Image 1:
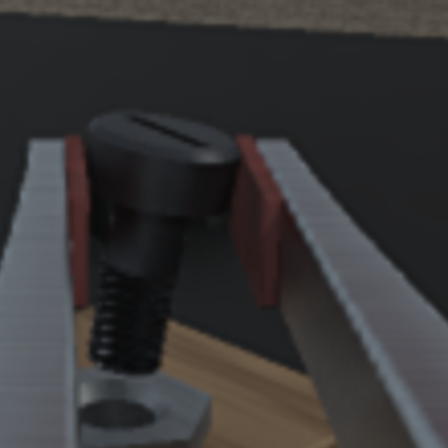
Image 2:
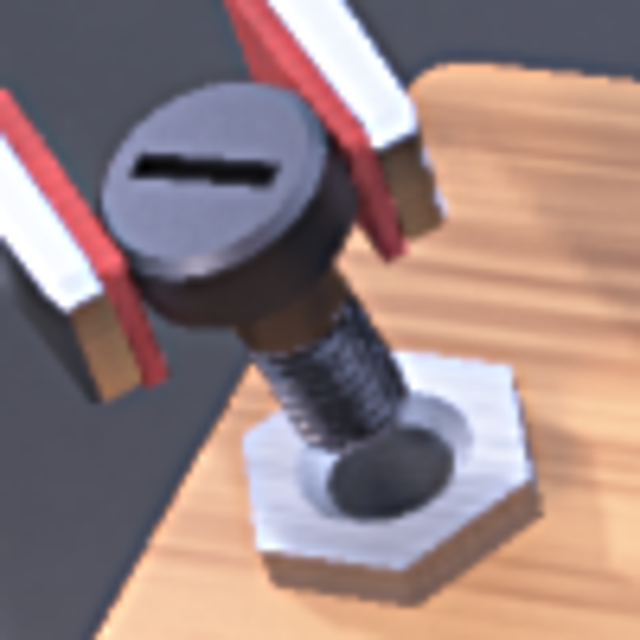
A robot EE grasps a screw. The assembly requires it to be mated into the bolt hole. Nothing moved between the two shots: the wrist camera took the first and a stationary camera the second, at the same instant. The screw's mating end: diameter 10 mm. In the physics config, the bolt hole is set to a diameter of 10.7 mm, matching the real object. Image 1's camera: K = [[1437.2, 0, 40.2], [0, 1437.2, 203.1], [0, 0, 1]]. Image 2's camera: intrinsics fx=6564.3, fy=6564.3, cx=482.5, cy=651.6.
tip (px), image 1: [123, 361]
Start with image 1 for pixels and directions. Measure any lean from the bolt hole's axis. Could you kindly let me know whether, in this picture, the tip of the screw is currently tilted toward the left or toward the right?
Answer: The tip is tilted toward the left.
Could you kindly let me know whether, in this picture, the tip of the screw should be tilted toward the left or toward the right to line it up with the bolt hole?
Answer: The tip should be tilted toward the right.
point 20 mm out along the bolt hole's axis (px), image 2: [321, 282]
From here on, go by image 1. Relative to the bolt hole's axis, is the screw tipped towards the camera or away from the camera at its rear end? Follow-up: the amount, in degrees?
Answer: away, 2 degrees
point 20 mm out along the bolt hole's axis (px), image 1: [118, 258]
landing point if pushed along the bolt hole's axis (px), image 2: [373, 459]
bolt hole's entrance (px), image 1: [115, 403]
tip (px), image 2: [354, 407]
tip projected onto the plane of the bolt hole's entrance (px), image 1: [122, 404]
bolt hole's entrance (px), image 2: [384, 456]
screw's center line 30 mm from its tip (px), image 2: [208, 175]
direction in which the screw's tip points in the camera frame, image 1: [-0.16, 0.95, 0.28]
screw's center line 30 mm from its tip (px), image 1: [165, 137]
